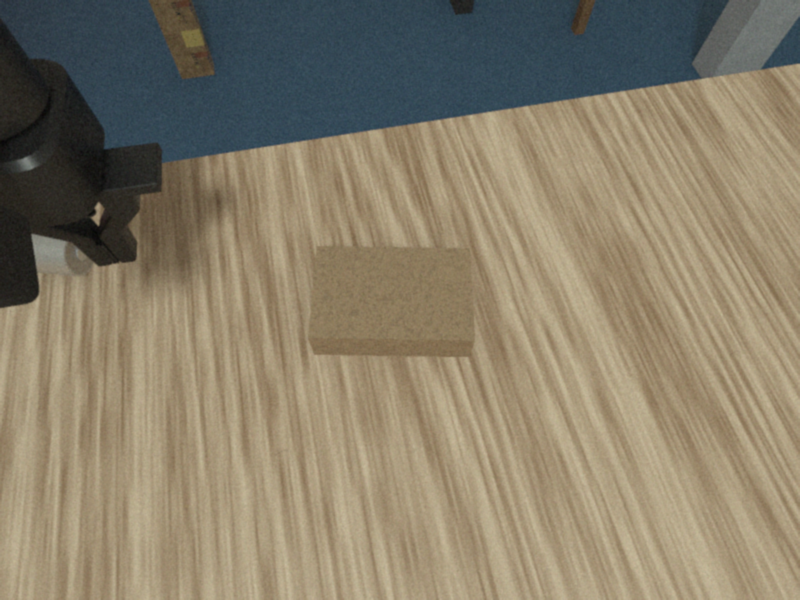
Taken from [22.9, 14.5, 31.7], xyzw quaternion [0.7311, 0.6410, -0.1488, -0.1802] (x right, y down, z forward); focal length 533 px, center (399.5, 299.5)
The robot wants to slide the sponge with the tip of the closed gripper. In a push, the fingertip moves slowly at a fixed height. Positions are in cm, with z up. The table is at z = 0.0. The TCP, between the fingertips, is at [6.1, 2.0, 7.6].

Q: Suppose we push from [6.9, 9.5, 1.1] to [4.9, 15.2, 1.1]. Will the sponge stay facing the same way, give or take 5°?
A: No
